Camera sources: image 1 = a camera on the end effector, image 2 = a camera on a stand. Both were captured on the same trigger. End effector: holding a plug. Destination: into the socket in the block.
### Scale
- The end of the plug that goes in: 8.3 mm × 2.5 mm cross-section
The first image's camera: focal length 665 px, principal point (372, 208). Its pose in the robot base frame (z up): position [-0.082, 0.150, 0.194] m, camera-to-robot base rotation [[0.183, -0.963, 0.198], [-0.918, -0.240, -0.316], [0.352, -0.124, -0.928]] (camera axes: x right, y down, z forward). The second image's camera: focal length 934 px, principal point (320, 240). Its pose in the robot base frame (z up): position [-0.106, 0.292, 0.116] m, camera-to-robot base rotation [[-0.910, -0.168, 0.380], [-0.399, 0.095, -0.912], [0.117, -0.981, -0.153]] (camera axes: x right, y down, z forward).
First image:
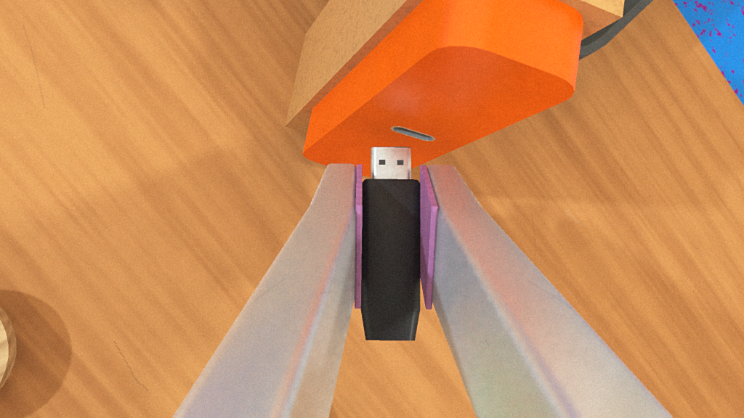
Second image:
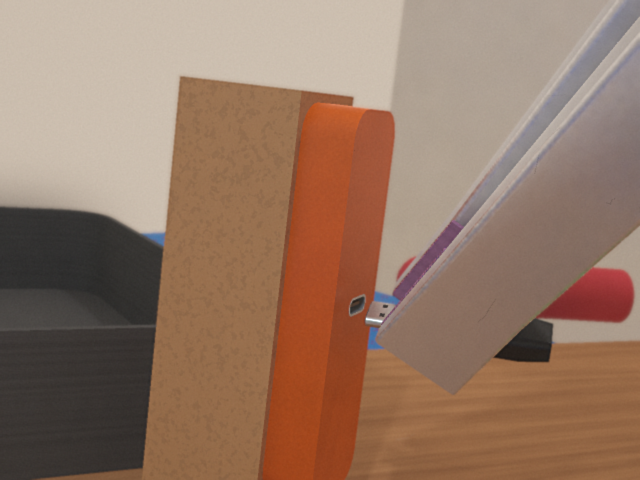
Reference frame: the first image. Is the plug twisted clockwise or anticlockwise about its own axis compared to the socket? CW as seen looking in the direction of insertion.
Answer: Anticlockwise

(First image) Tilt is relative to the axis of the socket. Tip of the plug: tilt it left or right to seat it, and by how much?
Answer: Right by 10°

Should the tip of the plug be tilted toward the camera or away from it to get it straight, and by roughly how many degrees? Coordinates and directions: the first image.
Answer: Away from the camera, 3°

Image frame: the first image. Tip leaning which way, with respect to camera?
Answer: Toward the camera.

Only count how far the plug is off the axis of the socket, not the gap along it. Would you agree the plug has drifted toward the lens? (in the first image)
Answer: Yes

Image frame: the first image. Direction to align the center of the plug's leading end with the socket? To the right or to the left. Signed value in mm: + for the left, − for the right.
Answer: -3.9

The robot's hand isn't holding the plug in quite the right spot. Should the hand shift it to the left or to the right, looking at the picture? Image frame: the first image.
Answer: It should shift it to the right.
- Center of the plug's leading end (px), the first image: (391, 147)
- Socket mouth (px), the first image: (413, 133)
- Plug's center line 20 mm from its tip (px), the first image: (390, 245)
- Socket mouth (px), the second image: (357, 305)
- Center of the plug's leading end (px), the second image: (368, 313)
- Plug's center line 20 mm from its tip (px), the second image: (461, 328)
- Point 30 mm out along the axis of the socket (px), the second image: (490, 333)
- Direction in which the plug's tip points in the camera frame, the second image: [-0.97, -0.14, 0.21]
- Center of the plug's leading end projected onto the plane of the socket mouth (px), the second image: (350, 309)
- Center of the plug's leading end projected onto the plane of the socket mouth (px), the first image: (394, 128)

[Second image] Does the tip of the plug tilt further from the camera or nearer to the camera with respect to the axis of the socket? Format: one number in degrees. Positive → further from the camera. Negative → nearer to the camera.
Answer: -10
